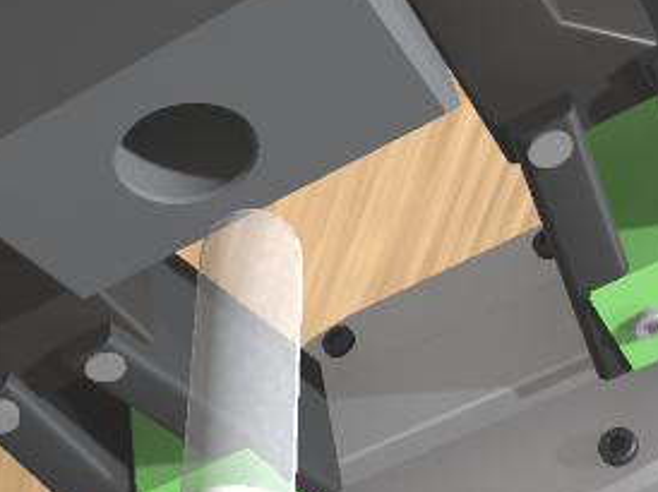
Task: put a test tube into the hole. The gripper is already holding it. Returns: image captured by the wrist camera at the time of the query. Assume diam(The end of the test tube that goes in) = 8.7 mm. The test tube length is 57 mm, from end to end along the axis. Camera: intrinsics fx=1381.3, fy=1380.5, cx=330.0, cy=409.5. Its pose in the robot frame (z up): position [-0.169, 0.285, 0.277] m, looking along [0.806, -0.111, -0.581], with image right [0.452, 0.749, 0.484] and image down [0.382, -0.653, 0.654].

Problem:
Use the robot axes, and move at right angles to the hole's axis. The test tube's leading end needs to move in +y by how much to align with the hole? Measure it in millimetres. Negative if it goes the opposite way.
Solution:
-5.0
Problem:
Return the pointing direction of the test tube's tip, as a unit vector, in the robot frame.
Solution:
[0.10, 0.51, -0.85]
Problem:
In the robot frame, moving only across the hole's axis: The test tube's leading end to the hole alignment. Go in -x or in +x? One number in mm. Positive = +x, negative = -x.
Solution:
0.6
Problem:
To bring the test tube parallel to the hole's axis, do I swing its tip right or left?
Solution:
left
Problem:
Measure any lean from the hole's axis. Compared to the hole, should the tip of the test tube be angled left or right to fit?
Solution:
Left.
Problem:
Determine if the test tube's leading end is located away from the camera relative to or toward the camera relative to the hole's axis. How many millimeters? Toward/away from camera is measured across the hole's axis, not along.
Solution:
toward, 2.7 mm
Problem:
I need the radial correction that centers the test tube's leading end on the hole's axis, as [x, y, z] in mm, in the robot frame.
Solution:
[0.6, -5.0, -1.8]
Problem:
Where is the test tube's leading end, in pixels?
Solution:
(253, 221)
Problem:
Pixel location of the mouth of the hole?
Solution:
(187, 155)
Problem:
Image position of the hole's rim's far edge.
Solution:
(197, 198)
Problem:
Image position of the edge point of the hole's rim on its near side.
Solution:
(176, 108)
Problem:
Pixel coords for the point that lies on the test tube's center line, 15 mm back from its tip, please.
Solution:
(245, 366)
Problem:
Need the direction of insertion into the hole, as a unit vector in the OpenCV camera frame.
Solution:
[-0.20, -0.84, 0.51]
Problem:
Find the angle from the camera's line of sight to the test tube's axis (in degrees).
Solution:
51.2 degrees
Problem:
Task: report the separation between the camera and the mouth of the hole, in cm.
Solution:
13.0 cm
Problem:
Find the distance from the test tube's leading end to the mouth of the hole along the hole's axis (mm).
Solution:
11.2 mm
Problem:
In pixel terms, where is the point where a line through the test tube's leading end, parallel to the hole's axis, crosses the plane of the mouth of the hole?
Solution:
(232, 125)
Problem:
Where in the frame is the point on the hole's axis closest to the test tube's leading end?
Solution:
(205, 250)
